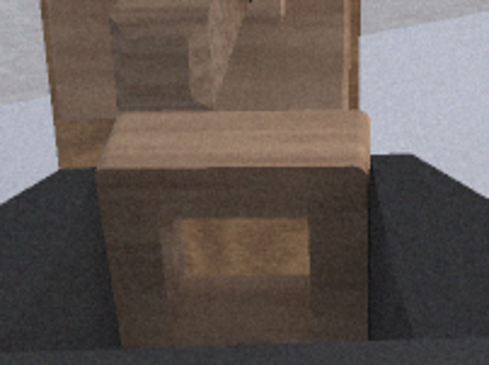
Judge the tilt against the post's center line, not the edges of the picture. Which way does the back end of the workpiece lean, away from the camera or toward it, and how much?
Away from the camera, 10 degrees.

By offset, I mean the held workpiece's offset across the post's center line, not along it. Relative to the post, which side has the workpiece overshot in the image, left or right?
Right

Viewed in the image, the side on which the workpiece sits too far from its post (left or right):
Right

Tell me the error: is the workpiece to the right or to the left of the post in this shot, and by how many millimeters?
To the right, 12.1 millimeters
